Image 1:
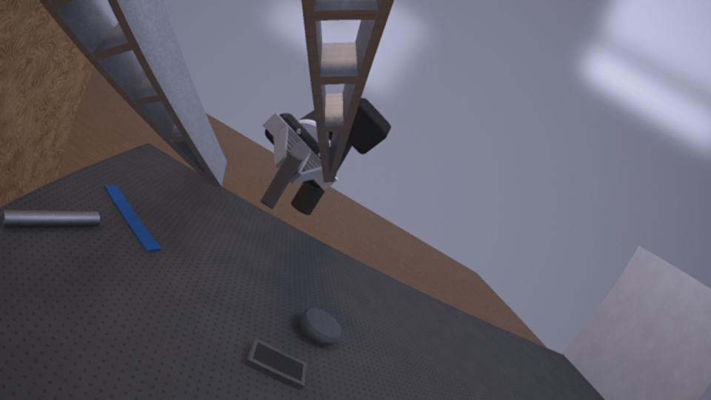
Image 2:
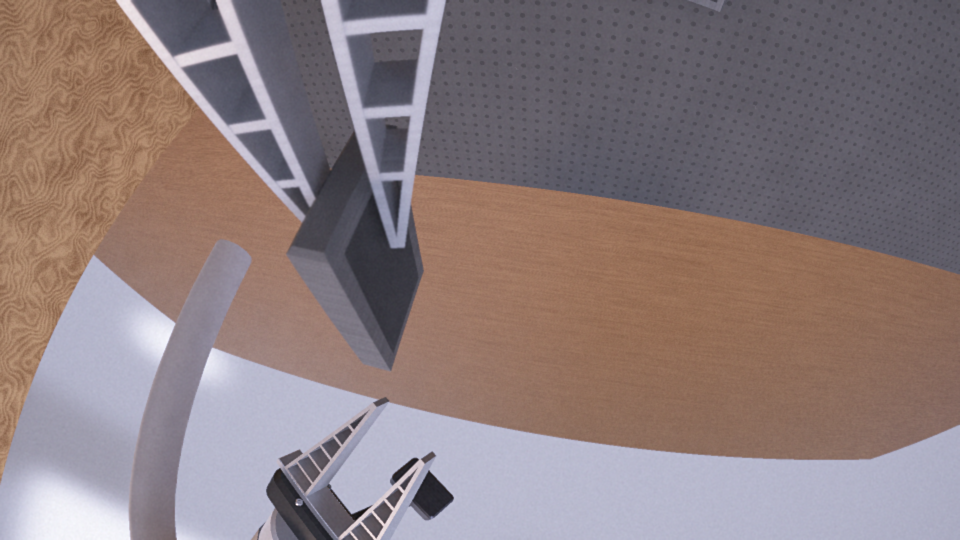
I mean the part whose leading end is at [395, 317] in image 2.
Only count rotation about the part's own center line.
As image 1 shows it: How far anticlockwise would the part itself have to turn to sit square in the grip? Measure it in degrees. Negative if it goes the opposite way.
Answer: -15
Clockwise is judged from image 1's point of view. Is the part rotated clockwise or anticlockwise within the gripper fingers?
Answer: anticlockwise
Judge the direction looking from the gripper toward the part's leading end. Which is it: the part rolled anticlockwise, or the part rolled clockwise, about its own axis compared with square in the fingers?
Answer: clockwise
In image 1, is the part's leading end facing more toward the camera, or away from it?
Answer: toward
